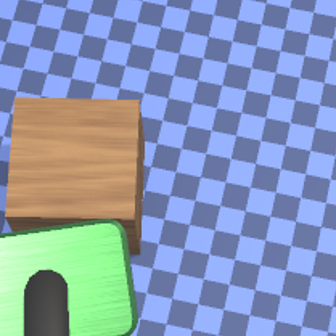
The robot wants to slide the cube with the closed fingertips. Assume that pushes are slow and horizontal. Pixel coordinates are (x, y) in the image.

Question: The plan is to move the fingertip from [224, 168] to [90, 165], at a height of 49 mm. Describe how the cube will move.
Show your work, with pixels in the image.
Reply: In the image, it goes mostly left.
The center of mass is at [79, 178]. Projected to the push's height, it's at [75, 165].
The push's line passes through the center of mass.
Pushing left, through the center of mass, slides it with almost no turn.
Answer: It slides along with almost no turn.
